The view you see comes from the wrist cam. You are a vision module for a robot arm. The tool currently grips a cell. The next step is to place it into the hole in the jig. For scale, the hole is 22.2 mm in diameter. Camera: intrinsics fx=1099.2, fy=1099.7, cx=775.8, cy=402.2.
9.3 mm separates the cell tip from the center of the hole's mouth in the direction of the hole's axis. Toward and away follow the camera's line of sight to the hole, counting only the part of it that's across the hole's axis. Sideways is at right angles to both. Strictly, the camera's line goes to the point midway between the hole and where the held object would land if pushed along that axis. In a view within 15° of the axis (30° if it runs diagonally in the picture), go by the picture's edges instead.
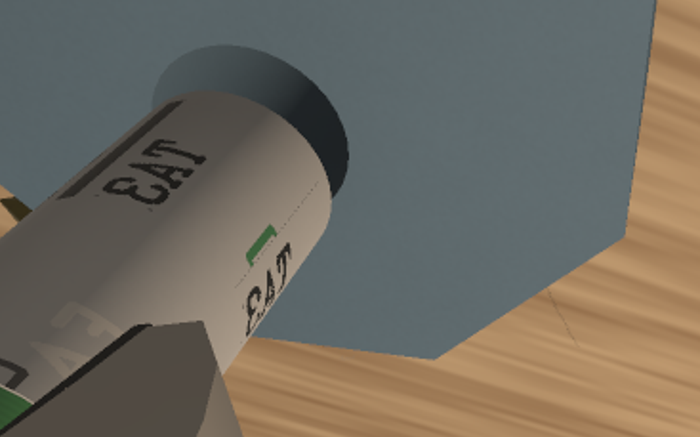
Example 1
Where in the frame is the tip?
(236, 179)

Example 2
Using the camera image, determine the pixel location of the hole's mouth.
(251, 137)

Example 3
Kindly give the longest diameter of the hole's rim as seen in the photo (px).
211 px

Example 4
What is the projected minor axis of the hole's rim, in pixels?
158 px

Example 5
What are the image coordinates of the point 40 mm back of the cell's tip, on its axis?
(43, 391)

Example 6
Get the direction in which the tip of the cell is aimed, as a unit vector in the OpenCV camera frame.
[0.01, -0.60, 0.80]

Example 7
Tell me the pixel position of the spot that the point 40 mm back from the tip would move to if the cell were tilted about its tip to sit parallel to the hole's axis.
(69, 397)

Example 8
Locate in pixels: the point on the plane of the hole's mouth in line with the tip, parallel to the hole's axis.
(263, 144)

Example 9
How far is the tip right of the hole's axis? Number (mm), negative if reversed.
1

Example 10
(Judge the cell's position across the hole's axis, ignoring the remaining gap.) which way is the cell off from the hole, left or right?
right

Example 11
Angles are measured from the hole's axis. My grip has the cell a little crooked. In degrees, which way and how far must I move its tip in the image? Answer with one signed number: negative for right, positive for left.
2.6°

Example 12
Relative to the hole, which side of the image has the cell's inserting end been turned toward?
Right
